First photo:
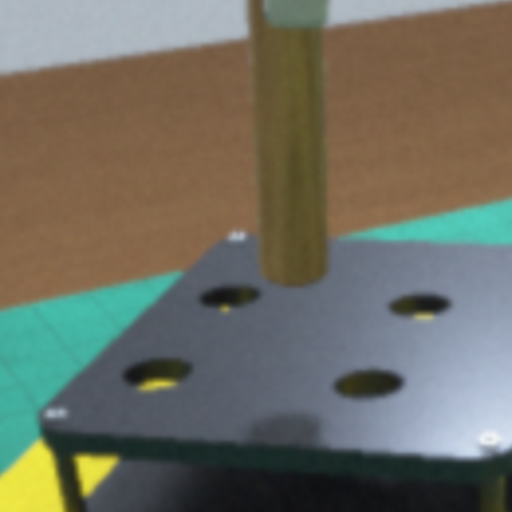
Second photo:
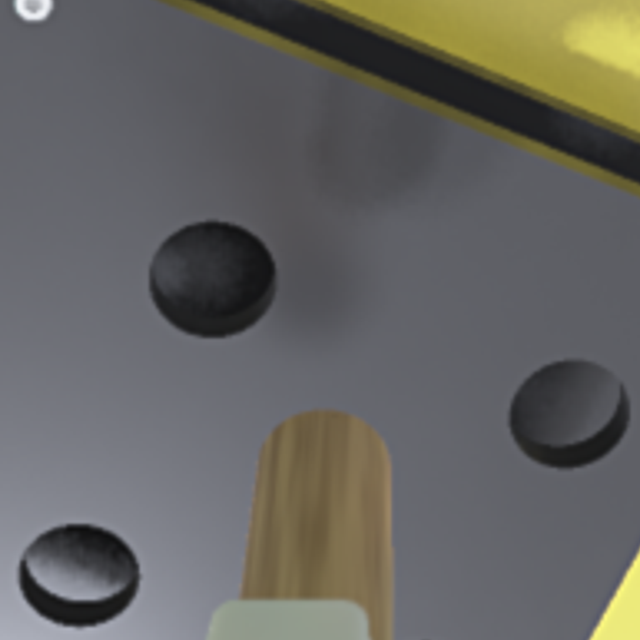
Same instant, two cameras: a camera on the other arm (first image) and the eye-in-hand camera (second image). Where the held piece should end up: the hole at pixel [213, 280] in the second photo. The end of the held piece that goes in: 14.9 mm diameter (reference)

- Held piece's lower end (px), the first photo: [294, 276]
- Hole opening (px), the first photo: [369, 384]
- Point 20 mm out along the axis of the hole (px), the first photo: [361, 298]
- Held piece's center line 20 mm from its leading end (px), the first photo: [291, 187]
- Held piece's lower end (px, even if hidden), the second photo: [324, 463]
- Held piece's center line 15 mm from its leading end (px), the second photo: [320, 536]
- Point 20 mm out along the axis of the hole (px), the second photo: [208, 355]
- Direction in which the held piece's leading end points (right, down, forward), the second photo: [0.00, -0.30, 0.95]
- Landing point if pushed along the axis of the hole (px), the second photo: [317, 373]
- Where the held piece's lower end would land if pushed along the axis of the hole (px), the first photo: [304, 367]
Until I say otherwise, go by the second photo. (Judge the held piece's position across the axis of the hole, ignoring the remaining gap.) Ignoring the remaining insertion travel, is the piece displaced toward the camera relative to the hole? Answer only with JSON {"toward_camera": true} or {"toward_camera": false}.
{"toward_camera": false}
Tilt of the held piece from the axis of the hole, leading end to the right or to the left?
Right
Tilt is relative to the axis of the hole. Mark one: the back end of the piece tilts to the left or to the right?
left
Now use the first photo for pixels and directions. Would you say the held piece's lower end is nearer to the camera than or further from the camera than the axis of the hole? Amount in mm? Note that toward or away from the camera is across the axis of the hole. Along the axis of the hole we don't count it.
12 mm further
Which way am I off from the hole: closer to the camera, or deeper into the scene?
Deeper into the scene.
